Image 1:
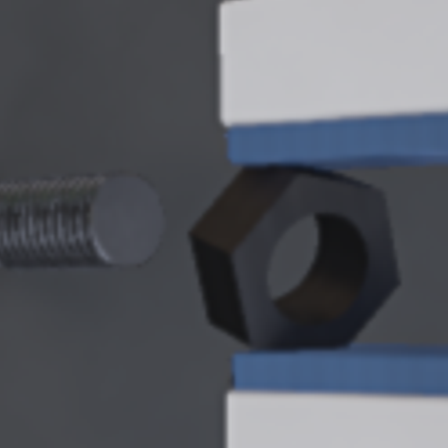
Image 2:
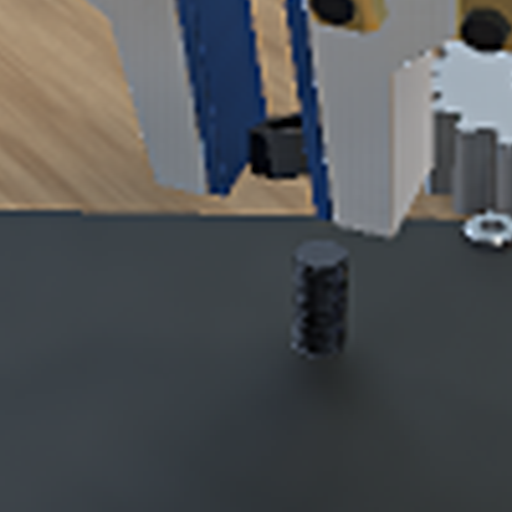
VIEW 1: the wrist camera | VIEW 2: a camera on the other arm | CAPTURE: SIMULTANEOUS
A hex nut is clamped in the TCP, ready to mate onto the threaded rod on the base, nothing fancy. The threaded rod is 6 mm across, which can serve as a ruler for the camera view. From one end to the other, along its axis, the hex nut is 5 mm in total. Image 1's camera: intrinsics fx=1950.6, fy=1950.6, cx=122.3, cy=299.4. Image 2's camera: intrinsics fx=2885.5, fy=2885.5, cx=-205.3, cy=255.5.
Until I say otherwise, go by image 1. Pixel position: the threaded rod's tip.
[129, 220]
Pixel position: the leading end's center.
[269, 245]
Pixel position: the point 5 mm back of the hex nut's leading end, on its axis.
[317, 269]
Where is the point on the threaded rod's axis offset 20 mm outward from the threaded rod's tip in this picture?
[374, 209]
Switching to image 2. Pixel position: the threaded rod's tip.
[320, 253]
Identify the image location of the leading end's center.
[302, 167]
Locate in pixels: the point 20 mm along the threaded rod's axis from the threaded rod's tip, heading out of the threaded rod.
[322, 91]
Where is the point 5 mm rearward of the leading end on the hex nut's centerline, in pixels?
[295, 122]
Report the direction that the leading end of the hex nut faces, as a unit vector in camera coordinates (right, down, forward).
[0.19, 0.96, 0.22]
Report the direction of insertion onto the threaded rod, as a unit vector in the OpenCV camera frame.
[0.08, 0.86, 0.51]
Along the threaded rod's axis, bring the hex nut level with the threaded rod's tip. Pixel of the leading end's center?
[301, 254]
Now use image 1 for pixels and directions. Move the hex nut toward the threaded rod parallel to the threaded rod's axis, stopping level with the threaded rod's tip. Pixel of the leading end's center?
[144, 249]
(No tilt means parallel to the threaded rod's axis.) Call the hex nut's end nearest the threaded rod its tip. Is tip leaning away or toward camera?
away
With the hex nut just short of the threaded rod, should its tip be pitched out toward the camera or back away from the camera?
Out toward the camera
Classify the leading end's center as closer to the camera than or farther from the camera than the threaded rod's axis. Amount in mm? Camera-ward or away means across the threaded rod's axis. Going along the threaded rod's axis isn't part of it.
farther, 1 mm
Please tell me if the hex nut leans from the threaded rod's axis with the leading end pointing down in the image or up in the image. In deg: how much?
up, 15 deg
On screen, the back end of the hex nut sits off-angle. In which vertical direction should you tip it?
Up
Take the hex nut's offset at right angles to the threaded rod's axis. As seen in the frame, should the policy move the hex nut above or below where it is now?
Above
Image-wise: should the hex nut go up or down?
Up
